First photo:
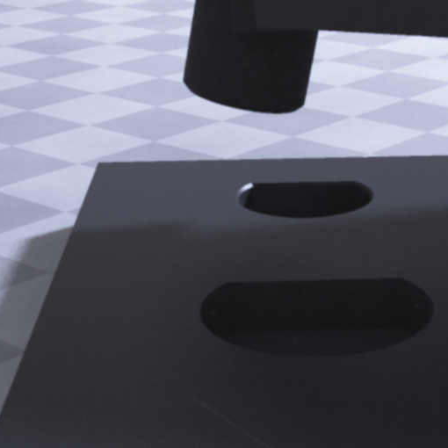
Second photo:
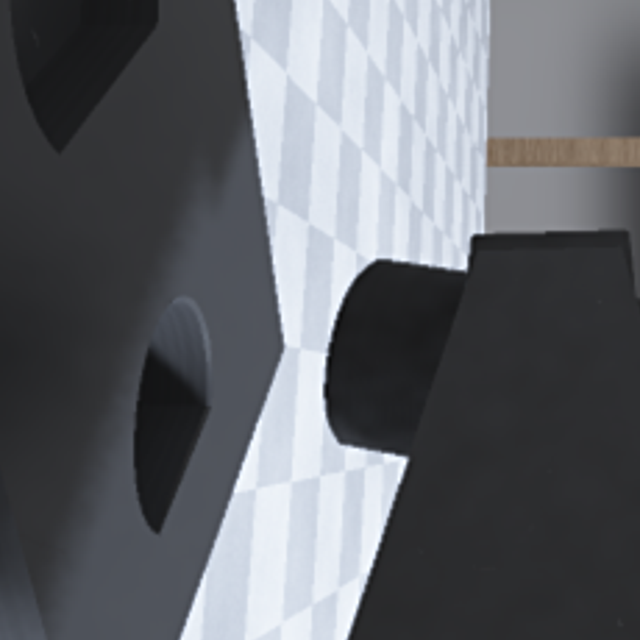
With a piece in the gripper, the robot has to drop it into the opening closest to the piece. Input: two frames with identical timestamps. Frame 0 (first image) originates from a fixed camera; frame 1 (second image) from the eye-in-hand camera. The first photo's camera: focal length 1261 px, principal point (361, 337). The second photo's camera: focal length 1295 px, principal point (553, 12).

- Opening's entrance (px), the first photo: (304, 195)
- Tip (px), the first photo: (243, 97)
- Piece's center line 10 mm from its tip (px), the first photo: (252, 46)
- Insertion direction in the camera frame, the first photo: [0.00, 0.91, 0.42]
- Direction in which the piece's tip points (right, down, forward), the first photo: [-0.21, 0.90, 0.38]
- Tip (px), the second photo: (357, 349)
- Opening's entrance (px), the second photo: (176, 412)
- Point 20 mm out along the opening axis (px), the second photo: (337, 414)
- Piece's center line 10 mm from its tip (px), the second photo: (430, 362)
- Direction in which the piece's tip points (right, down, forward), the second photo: [-0.97, -0.10, 0.23]
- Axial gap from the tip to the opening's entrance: 20 mm
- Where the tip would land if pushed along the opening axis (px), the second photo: (203, 348)
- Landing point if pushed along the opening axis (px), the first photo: (247, 197)

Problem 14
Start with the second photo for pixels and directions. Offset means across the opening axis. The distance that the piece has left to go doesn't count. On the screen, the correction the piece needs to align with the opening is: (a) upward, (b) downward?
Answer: (b) downward

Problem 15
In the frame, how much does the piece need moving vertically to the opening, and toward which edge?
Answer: 8 mm, toward the bottom edge

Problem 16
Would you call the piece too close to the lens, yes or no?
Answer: No

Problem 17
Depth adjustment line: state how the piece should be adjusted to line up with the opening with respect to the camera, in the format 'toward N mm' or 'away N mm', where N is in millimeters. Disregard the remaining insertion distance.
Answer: toward 9 mm

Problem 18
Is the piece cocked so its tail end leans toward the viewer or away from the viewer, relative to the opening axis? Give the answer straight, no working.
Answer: Toward

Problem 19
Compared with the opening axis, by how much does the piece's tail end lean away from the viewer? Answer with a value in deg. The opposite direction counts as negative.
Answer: -8

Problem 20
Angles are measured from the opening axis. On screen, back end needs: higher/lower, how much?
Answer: Higher, 9°
